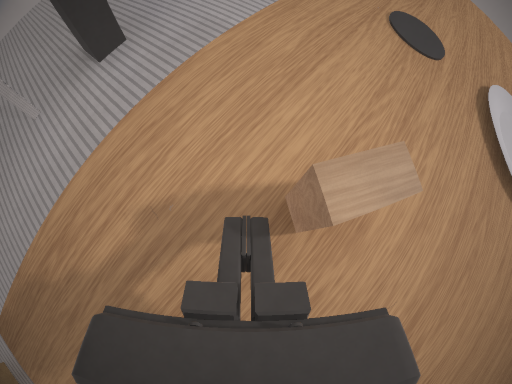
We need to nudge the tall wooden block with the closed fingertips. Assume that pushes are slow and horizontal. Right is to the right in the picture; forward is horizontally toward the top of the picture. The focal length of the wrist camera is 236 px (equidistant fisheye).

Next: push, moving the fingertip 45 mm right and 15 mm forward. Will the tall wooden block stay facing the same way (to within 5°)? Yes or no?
Yes

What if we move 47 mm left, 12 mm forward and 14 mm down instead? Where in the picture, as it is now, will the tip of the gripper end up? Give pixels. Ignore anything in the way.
(175, 206)
